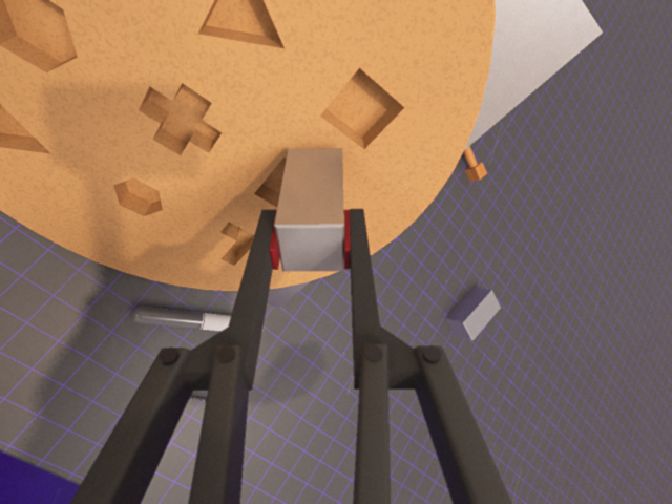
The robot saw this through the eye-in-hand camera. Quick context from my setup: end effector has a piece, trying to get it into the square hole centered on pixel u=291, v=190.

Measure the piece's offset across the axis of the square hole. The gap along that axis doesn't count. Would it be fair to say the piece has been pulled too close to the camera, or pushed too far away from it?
pulled
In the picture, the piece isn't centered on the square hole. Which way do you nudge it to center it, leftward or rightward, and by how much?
Leftward, 11.0 mm
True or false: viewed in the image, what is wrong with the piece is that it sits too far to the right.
True
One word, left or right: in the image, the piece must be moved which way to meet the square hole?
left
